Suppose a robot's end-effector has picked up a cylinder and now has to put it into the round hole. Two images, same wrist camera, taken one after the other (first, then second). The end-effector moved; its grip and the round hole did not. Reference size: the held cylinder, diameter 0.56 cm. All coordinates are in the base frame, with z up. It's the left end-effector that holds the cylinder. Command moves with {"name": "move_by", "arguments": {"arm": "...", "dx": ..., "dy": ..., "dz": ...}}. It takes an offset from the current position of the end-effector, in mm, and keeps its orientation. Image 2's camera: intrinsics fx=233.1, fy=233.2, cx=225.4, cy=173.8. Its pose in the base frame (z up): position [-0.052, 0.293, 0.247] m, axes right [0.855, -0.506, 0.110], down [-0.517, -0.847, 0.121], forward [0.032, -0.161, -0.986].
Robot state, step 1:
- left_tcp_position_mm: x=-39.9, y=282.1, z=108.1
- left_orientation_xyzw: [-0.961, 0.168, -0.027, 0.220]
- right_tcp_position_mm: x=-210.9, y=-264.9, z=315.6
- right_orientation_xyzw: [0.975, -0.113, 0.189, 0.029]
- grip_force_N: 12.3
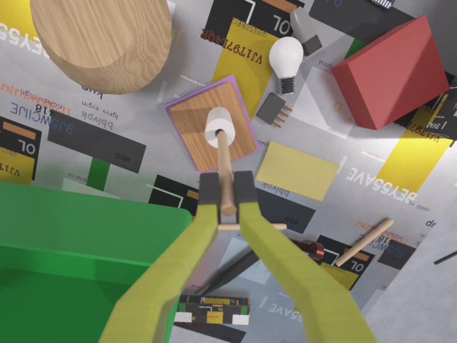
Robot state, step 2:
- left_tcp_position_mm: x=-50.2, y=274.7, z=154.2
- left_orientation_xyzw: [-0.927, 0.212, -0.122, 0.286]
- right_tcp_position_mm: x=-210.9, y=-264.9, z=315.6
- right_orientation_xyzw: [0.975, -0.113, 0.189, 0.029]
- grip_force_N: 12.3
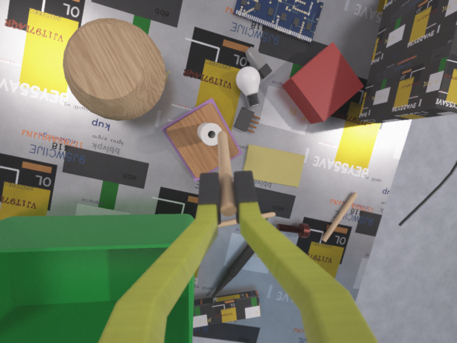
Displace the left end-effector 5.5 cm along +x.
{"name": "move_by", "arguments": {"arm": "left", "dx": 55.0, "dy": 0.0, "dz": 0.0}}
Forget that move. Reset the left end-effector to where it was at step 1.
{"name": "move_by", "arguments": {"arm": "left", "dx": 10.3, "dy": 7.4, "dz": -46.1}}
